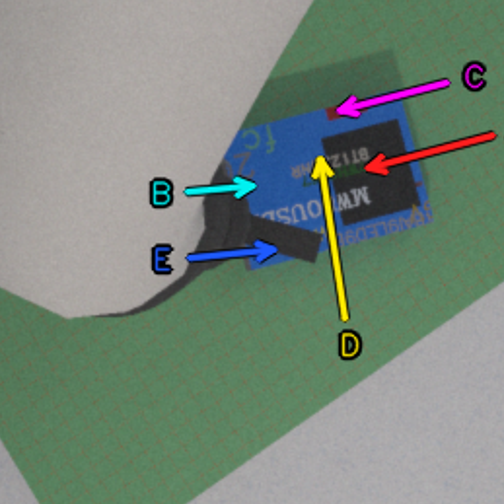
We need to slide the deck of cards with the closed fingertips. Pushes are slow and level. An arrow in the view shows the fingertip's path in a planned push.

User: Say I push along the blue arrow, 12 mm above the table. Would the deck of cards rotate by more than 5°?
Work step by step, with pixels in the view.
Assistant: The push goes from (189, 258) to (273, 249).
In the view, it goes mostly right.
The center of mass is at (323, 179).
The push's line passes below the center of mass.
Pushing right, below the center of mass, turns it counterclockwise.
Answer: Yes
